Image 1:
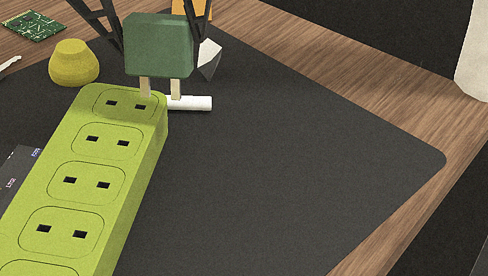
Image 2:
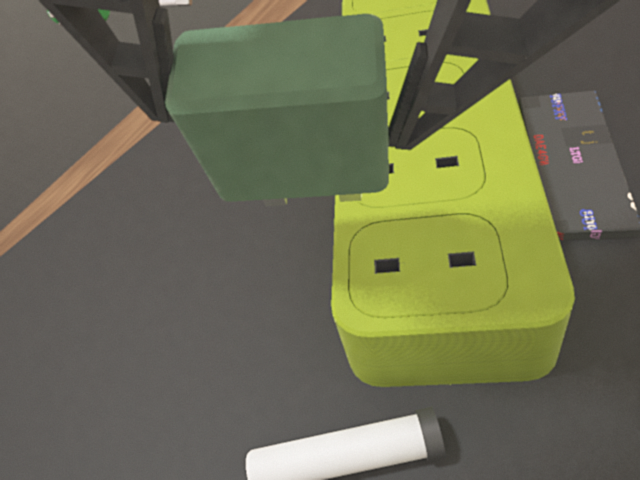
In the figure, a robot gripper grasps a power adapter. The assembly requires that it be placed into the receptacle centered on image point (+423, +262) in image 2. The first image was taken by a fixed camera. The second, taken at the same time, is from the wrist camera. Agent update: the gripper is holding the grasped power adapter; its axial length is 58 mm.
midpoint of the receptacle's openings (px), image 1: (125, 104)
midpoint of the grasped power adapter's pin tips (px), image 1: (160, 98)
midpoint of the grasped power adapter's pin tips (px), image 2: (313, 198)
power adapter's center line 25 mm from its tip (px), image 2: (299, 150)
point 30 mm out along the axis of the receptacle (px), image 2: (417, 192)
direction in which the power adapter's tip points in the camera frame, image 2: [0.13, 0.42, 0.90]
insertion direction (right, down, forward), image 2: [0.20, 0.63, 0.75]
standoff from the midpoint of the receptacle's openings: 19.9 mm
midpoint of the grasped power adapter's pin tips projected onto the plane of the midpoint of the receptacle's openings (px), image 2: (326, 240)
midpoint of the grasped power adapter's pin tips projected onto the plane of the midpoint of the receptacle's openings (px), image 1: (161, 120)
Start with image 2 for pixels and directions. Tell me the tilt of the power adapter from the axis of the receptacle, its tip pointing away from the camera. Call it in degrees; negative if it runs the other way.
+15
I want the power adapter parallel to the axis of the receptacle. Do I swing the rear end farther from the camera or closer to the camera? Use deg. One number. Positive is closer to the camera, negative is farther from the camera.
-15
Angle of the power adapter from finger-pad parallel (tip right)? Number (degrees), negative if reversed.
+14
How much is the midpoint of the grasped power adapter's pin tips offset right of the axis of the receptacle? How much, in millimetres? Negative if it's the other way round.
-28.3
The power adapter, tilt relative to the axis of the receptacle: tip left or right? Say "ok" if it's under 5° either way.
ok
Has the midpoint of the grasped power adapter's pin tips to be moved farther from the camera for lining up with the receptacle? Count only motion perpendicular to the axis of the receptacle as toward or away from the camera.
no
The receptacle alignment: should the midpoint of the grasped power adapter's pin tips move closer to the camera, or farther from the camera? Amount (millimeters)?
16.0 mm closer
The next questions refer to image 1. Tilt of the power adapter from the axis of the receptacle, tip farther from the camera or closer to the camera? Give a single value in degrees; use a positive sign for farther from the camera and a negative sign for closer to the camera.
-15
